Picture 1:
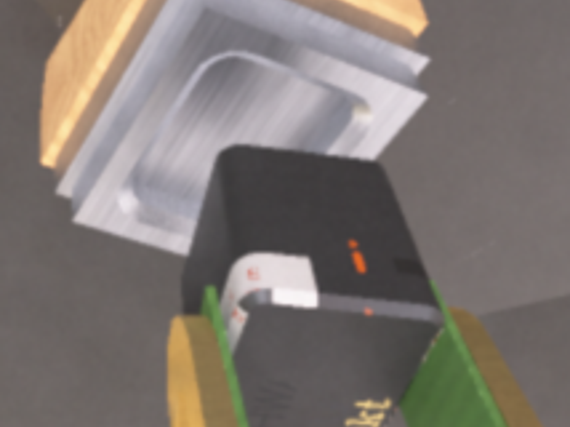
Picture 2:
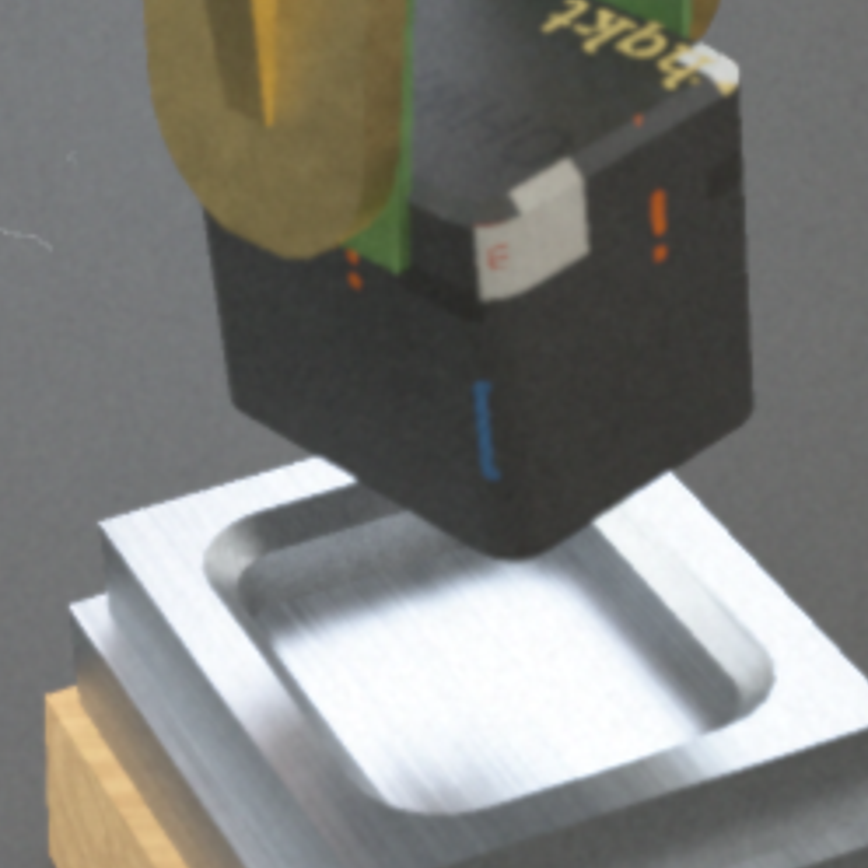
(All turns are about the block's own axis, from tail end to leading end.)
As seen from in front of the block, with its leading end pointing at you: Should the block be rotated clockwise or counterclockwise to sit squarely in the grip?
clockwise

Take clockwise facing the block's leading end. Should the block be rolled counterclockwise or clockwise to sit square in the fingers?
clockwise

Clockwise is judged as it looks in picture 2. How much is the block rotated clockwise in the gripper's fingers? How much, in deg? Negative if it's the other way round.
5
